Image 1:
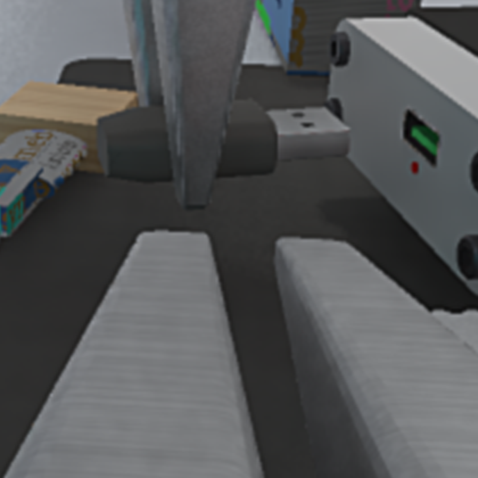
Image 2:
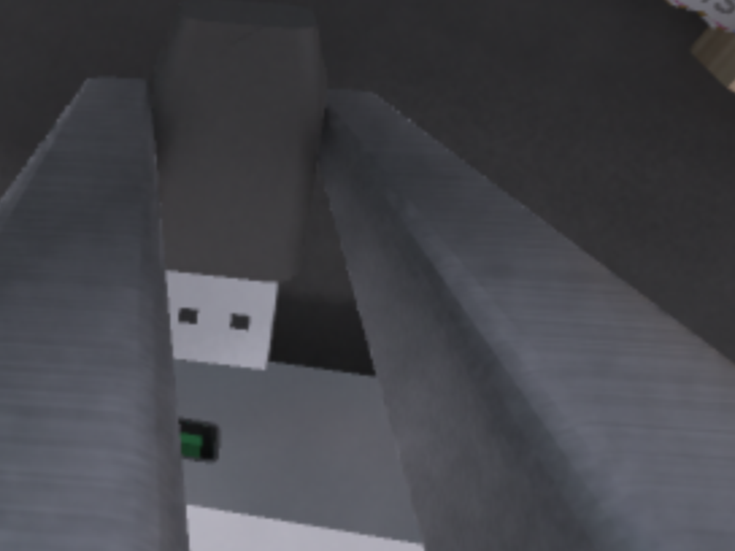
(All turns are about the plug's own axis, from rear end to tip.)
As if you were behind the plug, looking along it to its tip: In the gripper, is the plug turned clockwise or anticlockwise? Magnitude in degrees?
clockwise, 4 degrees
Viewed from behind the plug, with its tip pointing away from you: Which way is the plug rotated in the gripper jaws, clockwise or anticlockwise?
clockwise
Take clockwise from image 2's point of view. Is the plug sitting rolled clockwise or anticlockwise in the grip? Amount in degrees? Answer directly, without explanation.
clockwise, 4 degrees
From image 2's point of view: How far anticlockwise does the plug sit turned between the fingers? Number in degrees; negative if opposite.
-4
